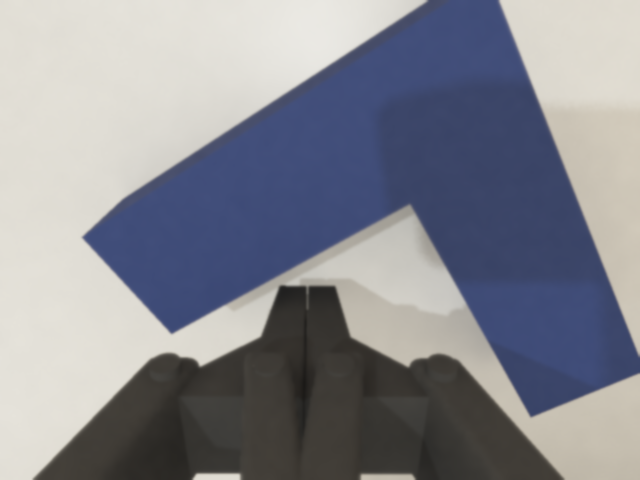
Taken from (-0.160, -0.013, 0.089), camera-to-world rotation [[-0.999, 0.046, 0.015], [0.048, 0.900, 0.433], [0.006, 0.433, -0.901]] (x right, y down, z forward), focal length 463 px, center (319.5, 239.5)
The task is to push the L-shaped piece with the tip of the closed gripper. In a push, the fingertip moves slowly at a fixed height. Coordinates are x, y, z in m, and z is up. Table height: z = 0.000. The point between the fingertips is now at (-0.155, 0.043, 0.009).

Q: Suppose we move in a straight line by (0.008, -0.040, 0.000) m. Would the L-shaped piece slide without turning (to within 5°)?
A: No.

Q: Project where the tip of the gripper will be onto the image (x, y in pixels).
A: (244, 131)

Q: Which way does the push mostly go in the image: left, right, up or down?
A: up

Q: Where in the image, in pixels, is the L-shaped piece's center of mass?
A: (402, 215)

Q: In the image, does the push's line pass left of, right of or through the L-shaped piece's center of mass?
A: Left of it

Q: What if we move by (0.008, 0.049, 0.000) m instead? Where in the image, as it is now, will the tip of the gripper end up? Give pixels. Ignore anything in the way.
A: (288, 479)

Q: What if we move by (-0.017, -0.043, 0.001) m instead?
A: (394, 103)
